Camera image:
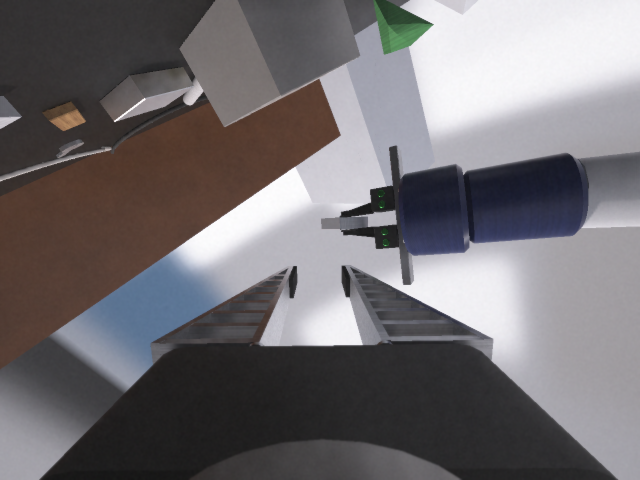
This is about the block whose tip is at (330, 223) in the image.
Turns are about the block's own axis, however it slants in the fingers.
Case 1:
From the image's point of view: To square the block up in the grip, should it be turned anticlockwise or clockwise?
anticlockwise

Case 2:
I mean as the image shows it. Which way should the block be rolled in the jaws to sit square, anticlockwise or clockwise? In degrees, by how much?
5° anticlockwise

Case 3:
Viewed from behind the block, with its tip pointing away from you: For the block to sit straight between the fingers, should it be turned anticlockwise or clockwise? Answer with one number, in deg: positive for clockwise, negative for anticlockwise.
5
